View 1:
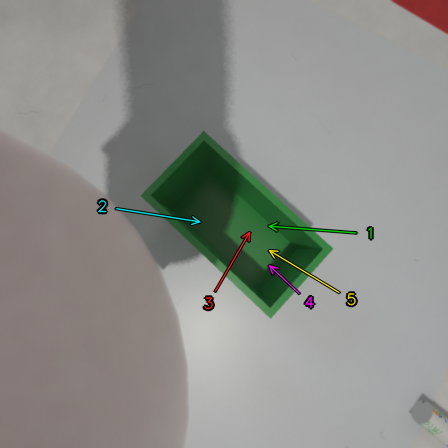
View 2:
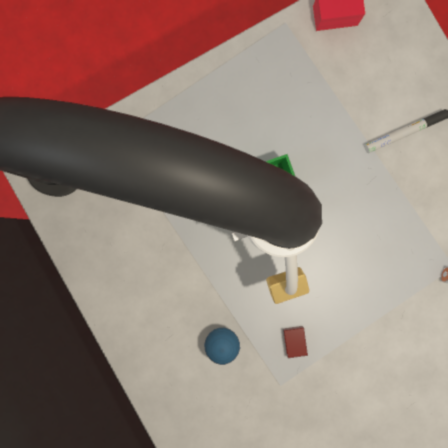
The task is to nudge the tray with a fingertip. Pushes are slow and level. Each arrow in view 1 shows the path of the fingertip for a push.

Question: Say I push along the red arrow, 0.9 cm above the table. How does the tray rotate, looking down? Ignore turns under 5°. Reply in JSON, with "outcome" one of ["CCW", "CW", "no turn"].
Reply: {"outcome": "CCW"}
